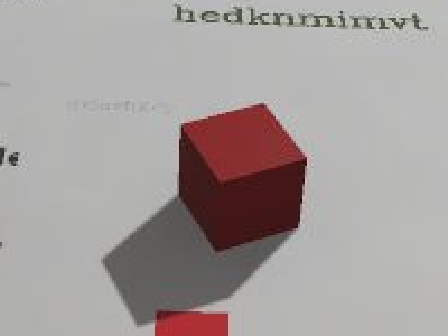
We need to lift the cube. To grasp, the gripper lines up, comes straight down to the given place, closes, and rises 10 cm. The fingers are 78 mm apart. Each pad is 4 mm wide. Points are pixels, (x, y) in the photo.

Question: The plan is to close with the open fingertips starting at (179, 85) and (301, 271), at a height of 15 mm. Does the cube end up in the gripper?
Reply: Yes
